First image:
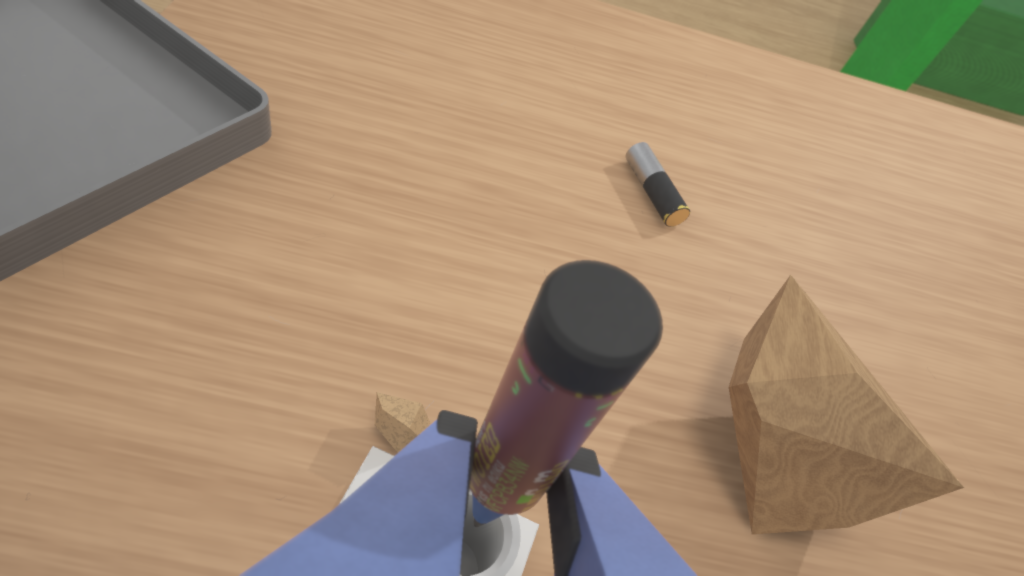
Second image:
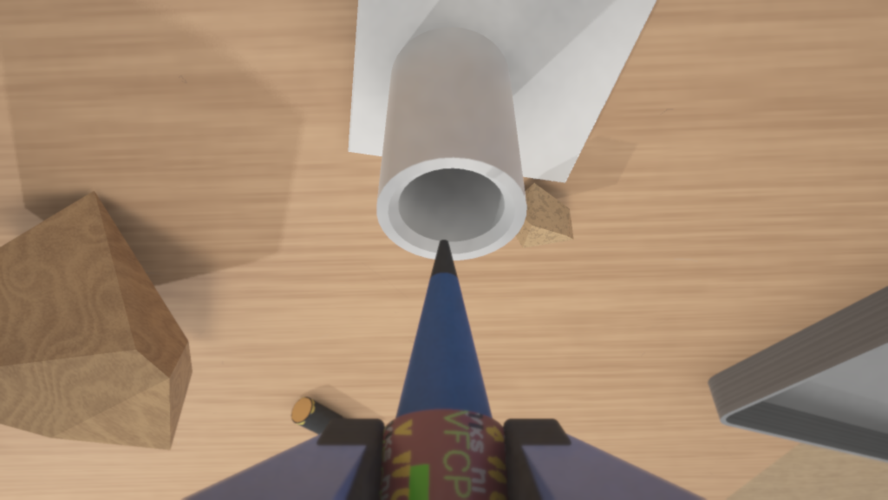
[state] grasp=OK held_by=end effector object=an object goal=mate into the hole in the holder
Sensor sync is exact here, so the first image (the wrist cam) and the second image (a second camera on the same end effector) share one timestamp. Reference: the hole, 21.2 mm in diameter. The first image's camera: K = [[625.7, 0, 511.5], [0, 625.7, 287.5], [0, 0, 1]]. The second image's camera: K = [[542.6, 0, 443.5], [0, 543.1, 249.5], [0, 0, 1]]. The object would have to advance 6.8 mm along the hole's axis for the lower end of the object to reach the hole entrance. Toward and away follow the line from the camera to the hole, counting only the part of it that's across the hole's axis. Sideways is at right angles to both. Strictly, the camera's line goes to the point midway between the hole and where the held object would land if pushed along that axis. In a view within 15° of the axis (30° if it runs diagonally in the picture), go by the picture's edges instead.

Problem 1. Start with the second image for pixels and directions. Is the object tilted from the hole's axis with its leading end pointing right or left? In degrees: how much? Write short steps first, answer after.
Leading end at (444, 242)
30 mm back along its center line: (444, 390)
If it were straight, that would be at (443, 391)
The difference has a component of 0.3 px right
At about 6.44 px/mm, that's 0.3 / 6.44 = 0.0 mm
Its rear end leans asin(0.0 / 30) = 0° that way
=> 0°

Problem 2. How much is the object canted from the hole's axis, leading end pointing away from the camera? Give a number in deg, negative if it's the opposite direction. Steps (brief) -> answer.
Leading end at (444, 242)
30 mm back along its center line: (444, 390)
If it were straight, that would be at (443, 391)
The difference has a component of 0.3 px closer to the camera
At about 2.75 px/mm, that's 0.3 / 2.75 = 0.1 mm
Its rear end leans asin(0.1 / 30) = 0° that way
=> 0

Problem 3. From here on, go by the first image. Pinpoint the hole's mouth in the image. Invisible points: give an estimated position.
(466, 531)

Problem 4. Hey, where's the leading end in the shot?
(476, 523)

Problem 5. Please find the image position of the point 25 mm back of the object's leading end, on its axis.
(496, 491)

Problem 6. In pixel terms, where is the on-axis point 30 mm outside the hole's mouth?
(488, 493)

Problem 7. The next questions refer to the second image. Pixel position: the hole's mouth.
(451, 214)

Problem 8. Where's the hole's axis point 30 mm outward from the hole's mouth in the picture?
(452, 350)

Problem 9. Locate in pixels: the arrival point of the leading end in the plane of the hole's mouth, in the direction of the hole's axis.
(444, 216)

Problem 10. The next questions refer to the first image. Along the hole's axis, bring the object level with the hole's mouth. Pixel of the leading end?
(472, 531)
